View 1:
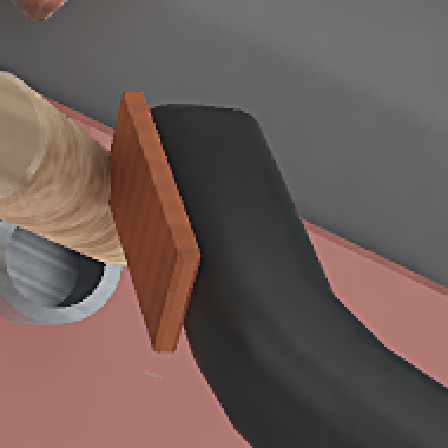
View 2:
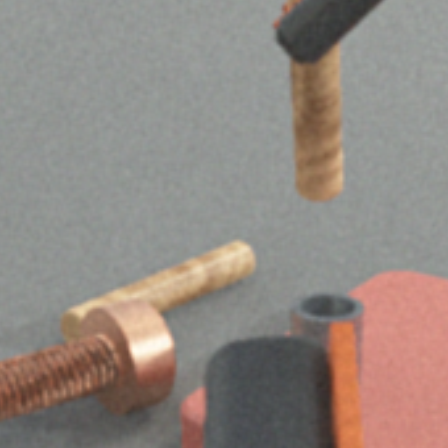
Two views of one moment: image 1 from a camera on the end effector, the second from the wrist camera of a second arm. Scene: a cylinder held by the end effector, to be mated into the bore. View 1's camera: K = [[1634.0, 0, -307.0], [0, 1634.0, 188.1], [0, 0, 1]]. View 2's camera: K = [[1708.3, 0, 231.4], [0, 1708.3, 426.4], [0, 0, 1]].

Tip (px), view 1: (121, 220)
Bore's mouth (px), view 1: (55, 258)
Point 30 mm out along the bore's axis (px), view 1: (129, 236)
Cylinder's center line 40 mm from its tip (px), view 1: (11, 154)
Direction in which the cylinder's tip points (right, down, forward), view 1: [0.40, 0.11, 0.91]
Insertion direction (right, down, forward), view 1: [0.04, 0.10, 0.99]
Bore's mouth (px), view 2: (327, 306)
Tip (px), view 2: (319, 187)
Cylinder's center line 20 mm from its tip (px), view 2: (315, 85)
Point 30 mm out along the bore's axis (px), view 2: (333, 128)
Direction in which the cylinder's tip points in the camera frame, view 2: [0.06, 0.66, 0.74]
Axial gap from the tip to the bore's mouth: 20 mm
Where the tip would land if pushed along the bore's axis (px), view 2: (315, 301)
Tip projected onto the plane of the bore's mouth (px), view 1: (74, 236)
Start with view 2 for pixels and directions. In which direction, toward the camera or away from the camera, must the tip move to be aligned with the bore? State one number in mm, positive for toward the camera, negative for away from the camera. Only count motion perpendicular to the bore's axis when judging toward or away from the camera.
2
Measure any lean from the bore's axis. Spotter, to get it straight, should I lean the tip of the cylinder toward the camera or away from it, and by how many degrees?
Toward the camera, 21°
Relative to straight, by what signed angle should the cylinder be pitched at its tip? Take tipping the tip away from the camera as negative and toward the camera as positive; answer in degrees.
+21°
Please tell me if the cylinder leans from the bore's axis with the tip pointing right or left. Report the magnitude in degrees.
Right, 3°
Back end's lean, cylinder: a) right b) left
b
